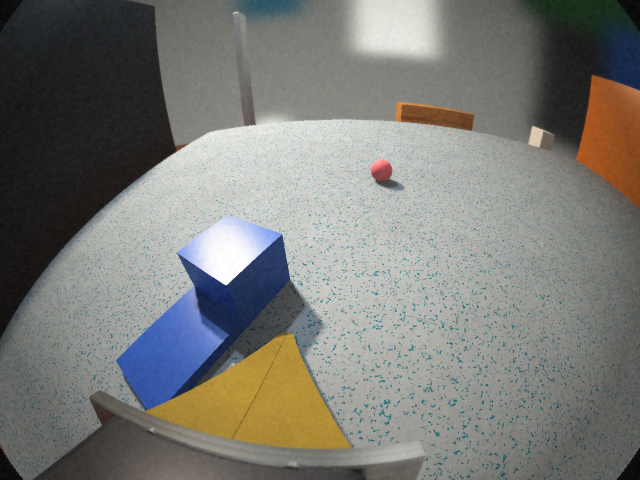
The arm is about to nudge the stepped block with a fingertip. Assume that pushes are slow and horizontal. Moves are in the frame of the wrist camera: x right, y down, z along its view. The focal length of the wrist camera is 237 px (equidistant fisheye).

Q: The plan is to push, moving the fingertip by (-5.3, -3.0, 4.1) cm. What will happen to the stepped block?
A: It slides, and turns counterclockwise by about 20° (seen from above).

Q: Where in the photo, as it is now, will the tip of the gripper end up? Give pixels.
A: (226, 274)
